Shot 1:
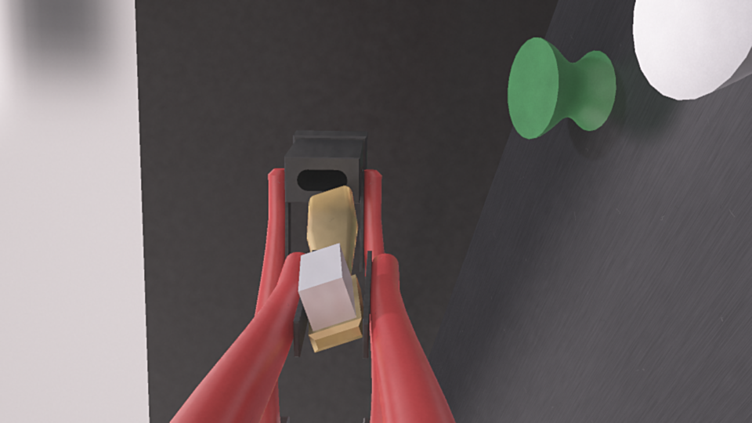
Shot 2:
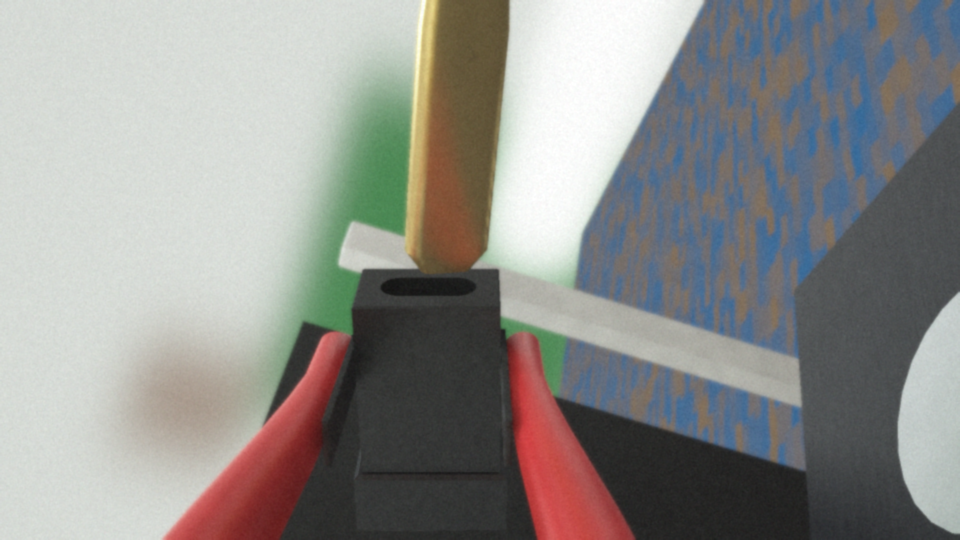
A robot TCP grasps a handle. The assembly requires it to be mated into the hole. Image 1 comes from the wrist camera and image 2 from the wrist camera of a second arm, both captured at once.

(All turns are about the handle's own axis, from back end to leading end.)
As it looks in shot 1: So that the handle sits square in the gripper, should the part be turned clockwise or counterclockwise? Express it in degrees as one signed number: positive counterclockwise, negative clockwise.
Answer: -18

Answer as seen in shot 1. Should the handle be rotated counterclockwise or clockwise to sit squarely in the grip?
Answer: clockwise

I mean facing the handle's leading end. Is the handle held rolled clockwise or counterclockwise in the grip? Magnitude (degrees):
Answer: clockwise, 18 deg
